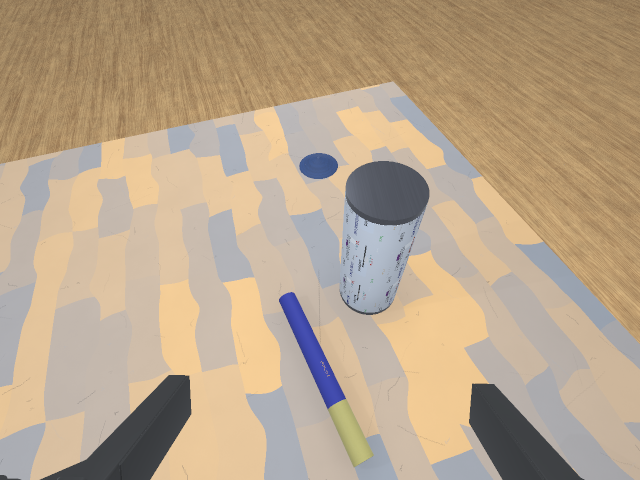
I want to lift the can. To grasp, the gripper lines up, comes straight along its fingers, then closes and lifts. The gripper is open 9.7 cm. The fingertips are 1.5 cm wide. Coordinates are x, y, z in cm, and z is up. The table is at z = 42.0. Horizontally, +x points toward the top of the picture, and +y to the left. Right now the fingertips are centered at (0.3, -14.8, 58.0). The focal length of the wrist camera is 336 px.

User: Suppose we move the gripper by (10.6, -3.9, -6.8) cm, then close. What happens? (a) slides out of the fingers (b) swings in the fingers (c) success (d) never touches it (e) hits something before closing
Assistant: a

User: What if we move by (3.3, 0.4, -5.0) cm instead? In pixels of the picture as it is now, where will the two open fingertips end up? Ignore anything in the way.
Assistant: (229, 349) and (413, 354)

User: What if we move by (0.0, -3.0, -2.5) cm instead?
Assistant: (284, 408) and (525, 415)

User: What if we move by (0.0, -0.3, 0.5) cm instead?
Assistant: (193, 391) and (484, 399)

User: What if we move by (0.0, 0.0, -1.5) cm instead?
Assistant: (203, 403) and (456, 411)

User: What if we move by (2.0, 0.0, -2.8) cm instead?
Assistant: (220, 361) and (436, 367)

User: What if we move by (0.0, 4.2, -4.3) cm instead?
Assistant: (130, 416) and (343, 423)

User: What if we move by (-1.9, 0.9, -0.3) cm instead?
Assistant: (153, 460) and (454, 471)
